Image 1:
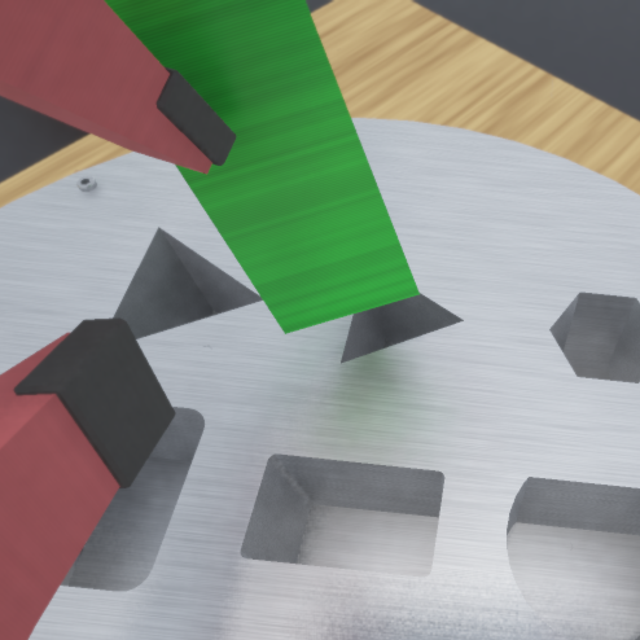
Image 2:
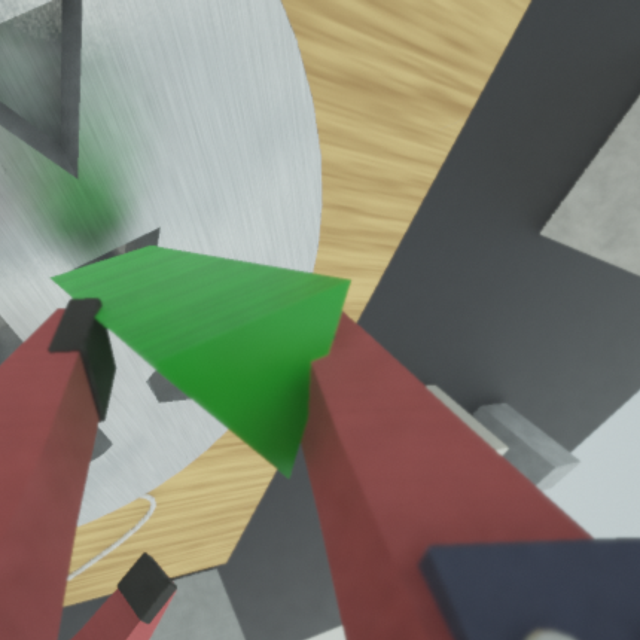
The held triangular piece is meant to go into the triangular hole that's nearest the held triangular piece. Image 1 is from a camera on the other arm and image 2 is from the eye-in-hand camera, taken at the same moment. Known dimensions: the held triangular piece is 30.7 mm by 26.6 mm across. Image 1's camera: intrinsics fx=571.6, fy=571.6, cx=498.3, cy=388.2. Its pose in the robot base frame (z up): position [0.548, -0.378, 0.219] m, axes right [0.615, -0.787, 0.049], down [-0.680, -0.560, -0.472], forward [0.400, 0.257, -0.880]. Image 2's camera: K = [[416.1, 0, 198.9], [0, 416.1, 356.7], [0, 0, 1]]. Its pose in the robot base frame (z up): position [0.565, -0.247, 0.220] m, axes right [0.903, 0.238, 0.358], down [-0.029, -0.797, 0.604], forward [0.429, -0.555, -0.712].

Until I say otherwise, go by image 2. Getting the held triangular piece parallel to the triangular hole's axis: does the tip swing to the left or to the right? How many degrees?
Right, 11.8 degrees
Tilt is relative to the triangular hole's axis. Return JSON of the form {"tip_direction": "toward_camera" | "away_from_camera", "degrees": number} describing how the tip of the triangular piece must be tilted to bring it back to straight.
{"tip_direction": "toward_camera", "degrees": 16.8}
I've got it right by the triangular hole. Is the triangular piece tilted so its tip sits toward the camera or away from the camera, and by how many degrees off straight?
Tip away from the camera, 16.8°
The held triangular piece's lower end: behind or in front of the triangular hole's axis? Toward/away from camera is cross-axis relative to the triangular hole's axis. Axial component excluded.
In front
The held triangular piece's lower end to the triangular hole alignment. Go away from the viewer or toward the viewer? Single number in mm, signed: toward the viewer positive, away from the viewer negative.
-6
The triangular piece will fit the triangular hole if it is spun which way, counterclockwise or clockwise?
counterclockwise
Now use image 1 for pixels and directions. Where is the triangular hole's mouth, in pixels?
(391, 312)
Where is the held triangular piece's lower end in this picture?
(351, 290)
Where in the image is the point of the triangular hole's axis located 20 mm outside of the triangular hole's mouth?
(381, 260)
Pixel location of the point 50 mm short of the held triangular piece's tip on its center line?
(233, 52)
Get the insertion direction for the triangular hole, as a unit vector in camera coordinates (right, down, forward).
[-0.05, 0.47, 0.88]
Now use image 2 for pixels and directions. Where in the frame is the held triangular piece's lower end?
(111, 290)
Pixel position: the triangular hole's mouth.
(126, 273)
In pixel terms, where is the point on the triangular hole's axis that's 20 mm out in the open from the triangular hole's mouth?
(142, 304)
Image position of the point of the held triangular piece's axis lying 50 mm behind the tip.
(183, 330)
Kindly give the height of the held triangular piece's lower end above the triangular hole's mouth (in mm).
16 mm
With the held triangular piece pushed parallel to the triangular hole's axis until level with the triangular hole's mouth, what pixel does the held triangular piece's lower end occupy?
(101, 266)
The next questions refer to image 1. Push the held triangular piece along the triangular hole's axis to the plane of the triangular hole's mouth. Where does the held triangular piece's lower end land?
(362, 329)
